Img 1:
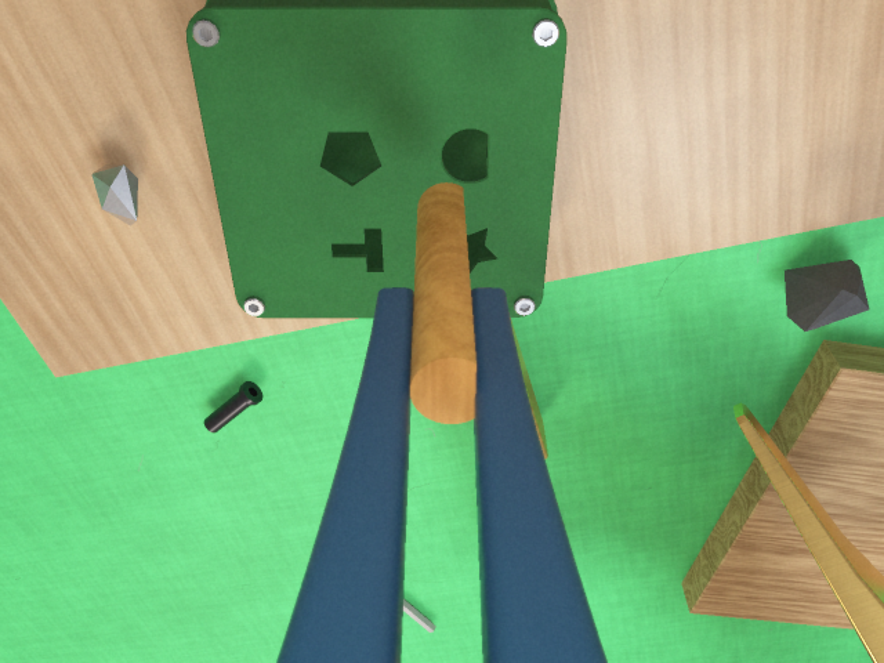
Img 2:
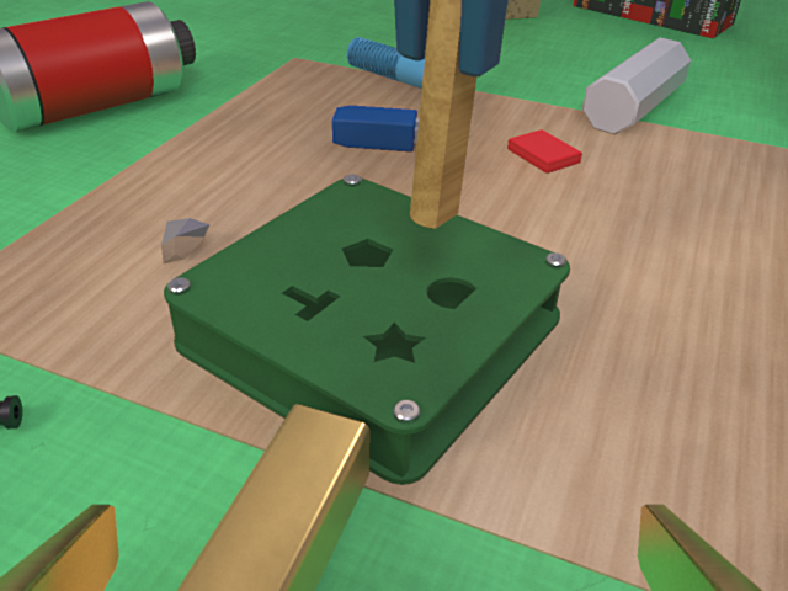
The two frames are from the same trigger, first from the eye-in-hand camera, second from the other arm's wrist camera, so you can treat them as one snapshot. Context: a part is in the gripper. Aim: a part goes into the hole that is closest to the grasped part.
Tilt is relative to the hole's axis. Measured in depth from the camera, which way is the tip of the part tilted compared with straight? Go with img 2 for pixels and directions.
Toward the camera
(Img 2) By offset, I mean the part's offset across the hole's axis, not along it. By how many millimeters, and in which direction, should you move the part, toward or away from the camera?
1.4 mm toward the camera
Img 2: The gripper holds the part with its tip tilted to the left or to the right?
The tip is tilted to the left.
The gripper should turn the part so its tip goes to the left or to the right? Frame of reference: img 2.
So the tip goes to the right.
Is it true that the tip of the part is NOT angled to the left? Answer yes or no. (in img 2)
no
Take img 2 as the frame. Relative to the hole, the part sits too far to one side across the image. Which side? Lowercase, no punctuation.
left
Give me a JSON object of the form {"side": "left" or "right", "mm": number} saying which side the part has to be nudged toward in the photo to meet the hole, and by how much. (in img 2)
{"side": "right", "mm": 6.7}
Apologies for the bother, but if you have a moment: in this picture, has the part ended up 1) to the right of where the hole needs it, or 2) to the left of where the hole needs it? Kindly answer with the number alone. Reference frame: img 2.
2
